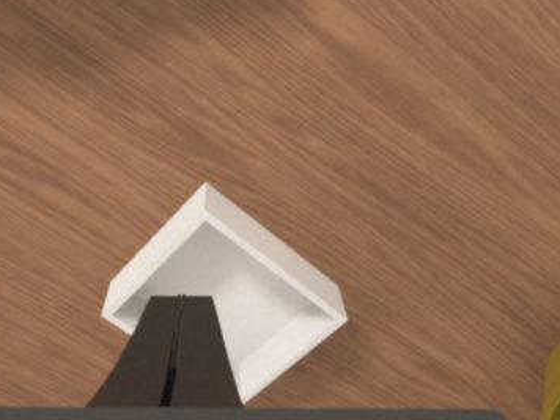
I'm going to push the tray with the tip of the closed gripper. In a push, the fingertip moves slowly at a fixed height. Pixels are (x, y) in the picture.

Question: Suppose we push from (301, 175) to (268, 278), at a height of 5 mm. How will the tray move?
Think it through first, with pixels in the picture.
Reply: In the picture, it goes mostly down.
The center of mass is at (224, 295). Projected to the push's height, it's at (224, 288).
The push's line passes right of the center of mass.
Pushing down, right of the center of mass, turns it clockwise.
Answer: It slides, and turns clockwise by about 20° (seen from above).
